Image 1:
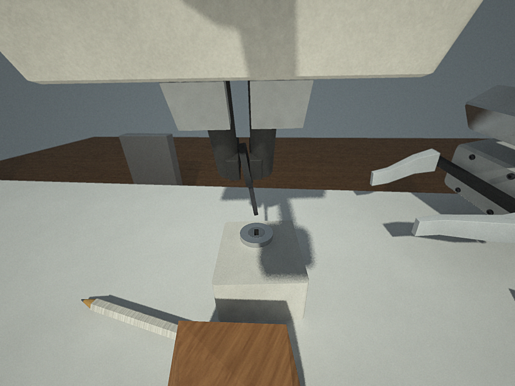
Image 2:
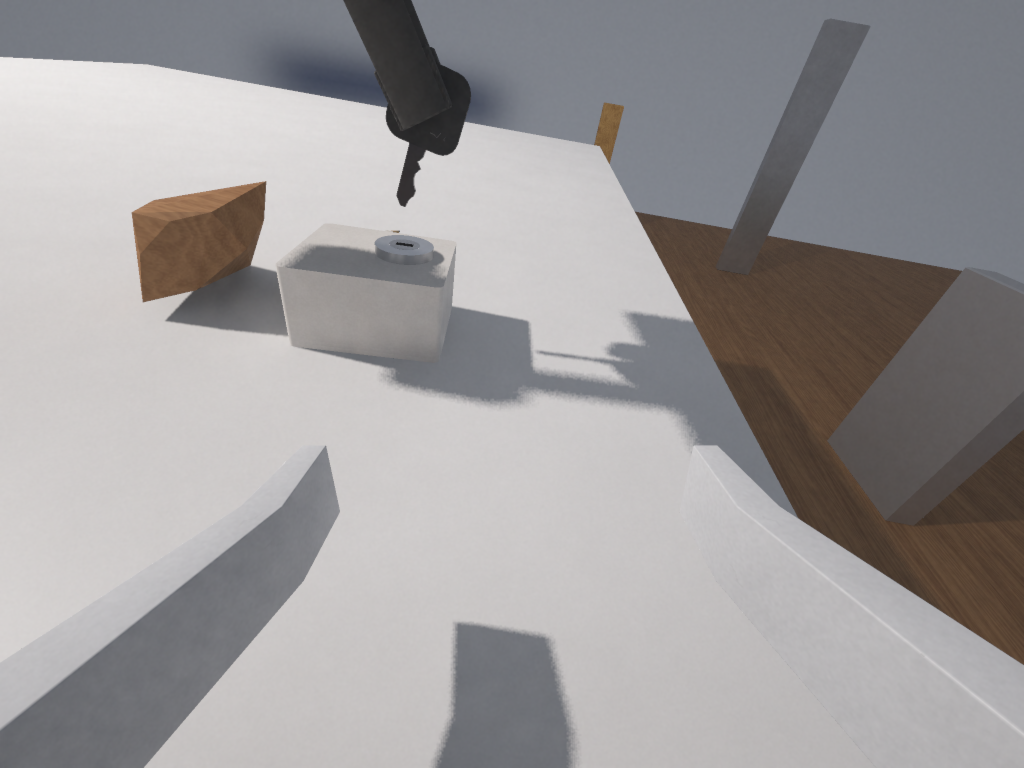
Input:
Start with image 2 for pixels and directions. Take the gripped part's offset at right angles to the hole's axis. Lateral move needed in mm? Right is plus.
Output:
0.7 mm
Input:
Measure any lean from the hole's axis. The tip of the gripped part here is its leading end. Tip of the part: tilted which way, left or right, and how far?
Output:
15° to the left
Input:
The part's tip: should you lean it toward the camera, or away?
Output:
away
